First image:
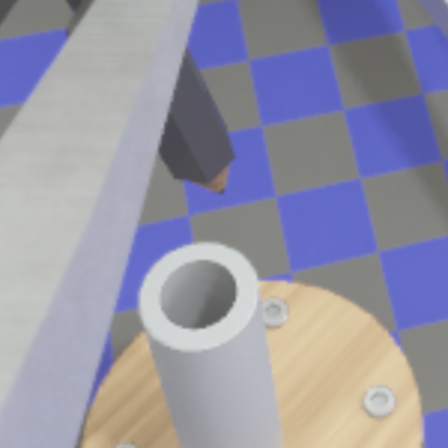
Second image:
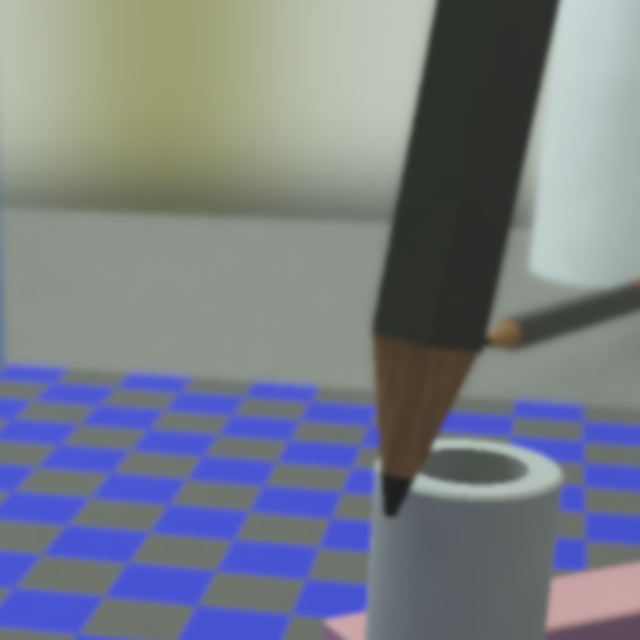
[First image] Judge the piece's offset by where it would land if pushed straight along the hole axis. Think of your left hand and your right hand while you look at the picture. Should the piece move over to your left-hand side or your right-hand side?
It should move over to the left-hand side.
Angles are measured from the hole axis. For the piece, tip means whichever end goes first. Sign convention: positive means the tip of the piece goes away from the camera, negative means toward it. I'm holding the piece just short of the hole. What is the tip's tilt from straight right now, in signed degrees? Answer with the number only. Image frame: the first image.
6
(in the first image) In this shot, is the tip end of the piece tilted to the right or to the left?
It's tilted to the right.
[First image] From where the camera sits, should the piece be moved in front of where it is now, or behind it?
in front
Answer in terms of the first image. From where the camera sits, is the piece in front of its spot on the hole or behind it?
behind
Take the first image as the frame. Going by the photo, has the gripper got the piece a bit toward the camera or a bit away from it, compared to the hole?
A bit away from the camera, 16.6 mm.
